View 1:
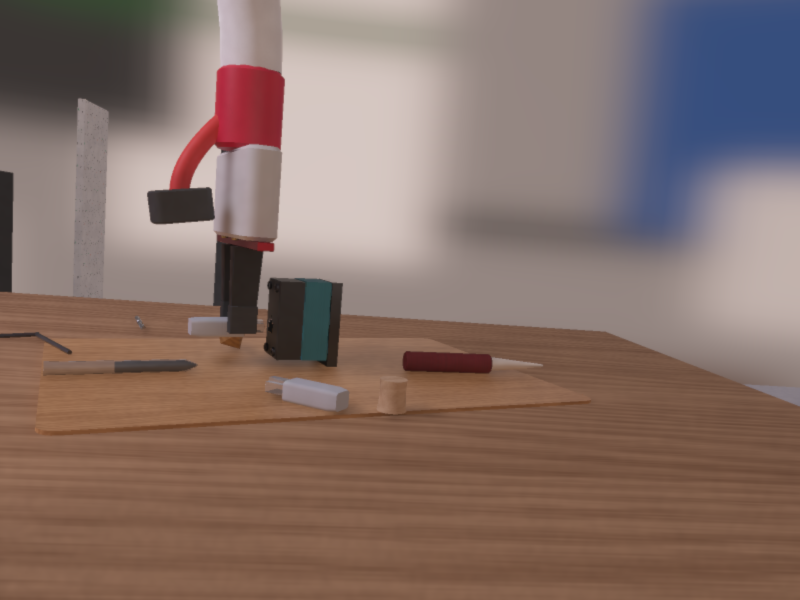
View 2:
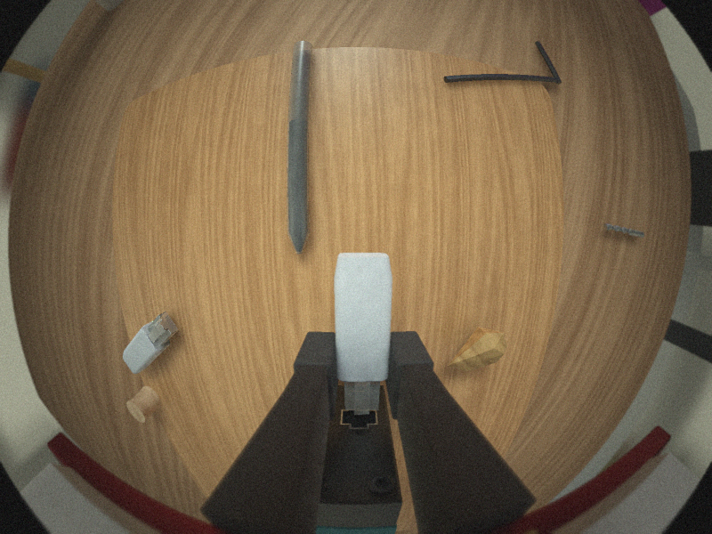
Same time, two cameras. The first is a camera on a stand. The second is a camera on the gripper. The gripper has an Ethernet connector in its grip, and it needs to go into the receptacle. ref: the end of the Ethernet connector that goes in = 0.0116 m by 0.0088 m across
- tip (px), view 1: [262, 327]
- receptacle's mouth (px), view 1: [270, 327]
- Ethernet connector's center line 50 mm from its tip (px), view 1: [195, 326]
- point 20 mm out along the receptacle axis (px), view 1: [244, 327]
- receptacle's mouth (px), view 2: [359, 417]
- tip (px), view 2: [361, 405]
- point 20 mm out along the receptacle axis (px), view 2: [359, 374]
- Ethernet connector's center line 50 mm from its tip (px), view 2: [363, 267]
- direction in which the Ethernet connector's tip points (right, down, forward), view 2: [0.00, 0.99, 0.16]
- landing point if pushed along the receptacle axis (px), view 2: [361, 417]
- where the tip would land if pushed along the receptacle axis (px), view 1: [270, 327]

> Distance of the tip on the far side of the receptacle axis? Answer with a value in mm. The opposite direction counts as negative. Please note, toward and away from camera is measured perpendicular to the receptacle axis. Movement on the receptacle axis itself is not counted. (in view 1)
1

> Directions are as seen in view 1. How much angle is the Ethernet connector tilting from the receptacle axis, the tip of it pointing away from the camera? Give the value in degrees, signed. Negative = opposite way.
0
